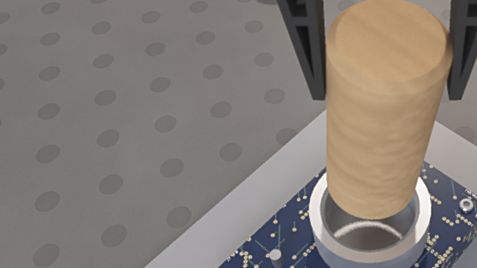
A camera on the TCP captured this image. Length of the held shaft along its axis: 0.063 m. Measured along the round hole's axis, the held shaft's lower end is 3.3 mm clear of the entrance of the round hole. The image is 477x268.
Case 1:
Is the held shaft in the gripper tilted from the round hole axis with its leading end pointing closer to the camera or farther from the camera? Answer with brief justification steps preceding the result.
Leading end at [371, 180]
50 mm back along its center line: [385, 75]
If it were straight, that would be at [366, 64]
The difference has a component of 11.5 px closer to the camera
At about 3.26 px/mm, that's 11.5 / 3.26 = 3.5 mm
Its top leans asin(3.5 / 50) = 4° that way, so its leading end points farther from the camera
Answer: Farther
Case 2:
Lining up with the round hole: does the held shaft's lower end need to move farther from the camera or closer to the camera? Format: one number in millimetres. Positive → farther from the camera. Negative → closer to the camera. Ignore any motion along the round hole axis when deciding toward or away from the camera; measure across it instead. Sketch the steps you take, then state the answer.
Leading end at [371, 180], round hole at [370, 205]
Gap along the axis ≈ 3.3 mm
Pushed straight in, it lands at [371, 186]
Its miss has a component of 19.1 px farther from the camera
Scale that way ≈ 2.91 px/mm
Offset = 19.1 / 2.91 = 6.6 mm
Answer: -6.6
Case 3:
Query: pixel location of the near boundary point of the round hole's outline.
[371, 248]
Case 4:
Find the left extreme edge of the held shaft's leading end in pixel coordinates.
[333, 181]
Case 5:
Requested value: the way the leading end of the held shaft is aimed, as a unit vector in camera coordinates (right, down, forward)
[-0.09, 0.55, 0.83]
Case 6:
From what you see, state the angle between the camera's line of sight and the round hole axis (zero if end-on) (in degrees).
29°
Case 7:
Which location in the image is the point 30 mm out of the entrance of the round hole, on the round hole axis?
[367, 147]
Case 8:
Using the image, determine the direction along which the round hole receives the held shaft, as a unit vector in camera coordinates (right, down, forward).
[0.00, 0.60, 0.80]
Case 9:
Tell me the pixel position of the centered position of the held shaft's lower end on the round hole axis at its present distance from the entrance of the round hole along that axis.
[369, 200]
